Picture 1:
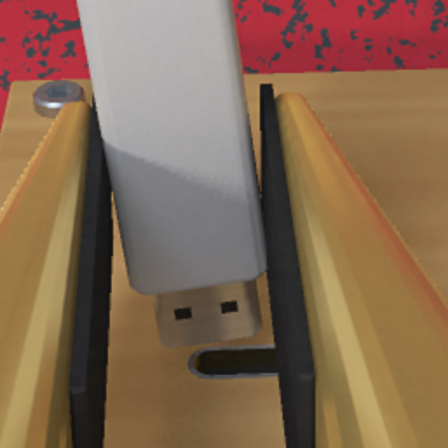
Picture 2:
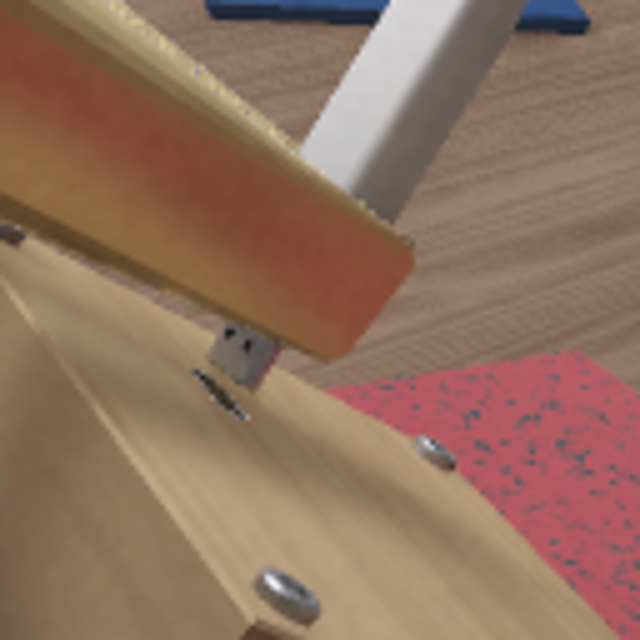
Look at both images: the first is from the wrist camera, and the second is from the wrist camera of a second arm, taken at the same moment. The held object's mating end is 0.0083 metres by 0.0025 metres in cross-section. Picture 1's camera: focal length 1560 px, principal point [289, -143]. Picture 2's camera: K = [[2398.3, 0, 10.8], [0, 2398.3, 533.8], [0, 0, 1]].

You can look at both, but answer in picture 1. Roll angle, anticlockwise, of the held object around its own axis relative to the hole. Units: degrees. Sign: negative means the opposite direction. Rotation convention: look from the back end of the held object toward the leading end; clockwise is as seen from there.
2
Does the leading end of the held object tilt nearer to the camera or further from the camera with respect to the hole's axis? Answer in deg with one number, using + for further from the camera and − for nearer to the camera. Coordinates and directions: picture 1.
-1
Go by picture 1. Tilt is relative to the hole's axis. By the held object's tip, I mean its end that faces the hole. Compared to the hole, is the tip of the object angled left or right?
Right.
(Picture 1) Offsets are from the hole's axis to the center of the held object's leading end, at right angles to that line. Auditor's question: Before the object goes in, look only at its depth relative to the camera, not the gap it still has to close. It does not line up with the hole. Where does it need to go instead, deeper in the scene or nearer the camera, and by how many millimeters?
Nearer the camera, 1.7 mm
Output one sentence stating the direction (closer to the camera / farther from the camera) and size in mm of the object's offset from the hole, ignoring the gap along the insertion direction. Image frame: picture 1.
The object is 1.7 mm farther from the camera.
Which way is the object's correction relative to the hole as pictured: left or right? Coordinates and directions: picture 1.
Right
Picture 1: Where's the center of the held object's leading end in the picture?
[211, 334]
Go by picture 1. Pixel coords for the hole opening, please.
[248, 361]
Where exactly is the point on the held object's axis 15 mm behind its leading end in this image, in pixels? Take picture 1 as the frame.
[185, 174]
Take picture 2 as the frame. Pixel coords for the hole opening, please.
[219, 394]
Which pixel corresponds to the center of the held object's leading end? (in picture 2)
[229, 375]
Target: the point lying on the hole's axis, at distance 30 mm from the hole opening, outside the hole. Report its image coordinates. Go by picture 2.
[407, 120]
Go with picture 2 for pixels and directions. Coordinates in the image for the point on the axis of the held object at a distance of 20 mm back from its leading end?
[343, 190]
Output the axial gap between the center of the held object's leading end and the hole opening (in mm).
1.4
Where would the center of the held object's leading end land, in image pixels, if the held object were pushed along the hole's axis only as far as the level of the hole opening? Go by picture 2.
[220, 387]
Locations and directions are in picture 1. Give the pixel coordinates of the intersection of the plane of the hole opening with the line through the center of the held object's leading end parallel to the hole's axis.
[211, 349]
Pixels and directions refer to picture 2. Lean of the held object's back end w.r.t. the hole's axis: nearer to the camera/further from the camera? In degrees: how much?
6° further
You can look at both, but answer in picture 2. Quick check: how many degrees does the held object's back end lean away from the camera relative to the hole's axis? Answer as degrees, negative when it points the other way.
6
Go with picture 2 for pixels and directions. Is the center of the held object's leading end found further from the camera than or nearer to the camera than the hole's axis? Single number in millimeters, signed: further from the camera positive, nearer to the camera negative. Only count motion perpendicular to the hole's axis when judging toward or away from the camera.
3.3
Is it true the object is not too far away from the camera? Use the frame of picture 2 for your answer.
No
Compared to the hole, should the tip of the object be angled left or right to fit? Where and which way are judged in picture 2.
Left.
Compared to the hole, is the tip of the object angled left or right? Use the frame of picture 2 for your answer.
Right.
